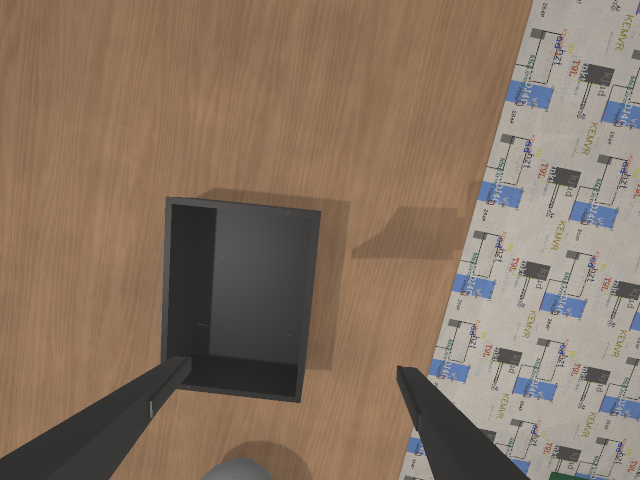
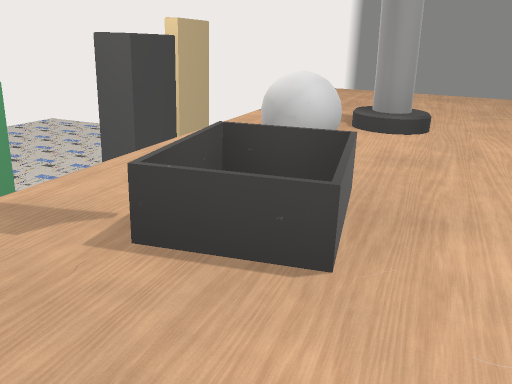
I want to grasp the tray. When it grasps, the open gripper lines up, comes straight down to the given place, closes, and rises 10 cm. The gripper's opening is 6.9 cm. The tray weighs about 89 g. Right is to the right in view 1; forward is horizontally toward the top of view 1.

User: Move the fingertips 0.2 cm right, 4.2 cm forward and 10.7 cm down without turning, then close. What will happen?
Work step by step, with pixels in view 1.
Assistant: Open fingertips: (265, 219) and (365, 222)
Their height above the table: 1.7 cm
Way in: clear.
The fingers overlap it by 2.2 cm from their tips.
Width at the pads: 0.8 cm
Once gripped, the pads press on it head-on.
Weight: about 89 g
Center of mass: (247, 291), 7.3 cm horizontally from the middle of where it's gripped
The pads can hold that.
Answer: It's held firmly, and lifts cleanly.

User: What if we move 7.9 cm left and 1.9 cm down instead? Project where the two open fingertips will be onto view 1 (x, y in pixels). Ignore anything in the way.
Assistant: (26, 334) and (191, 341)

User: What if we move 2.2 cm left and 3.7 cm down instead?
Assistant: (182, 318) and (329, 324)
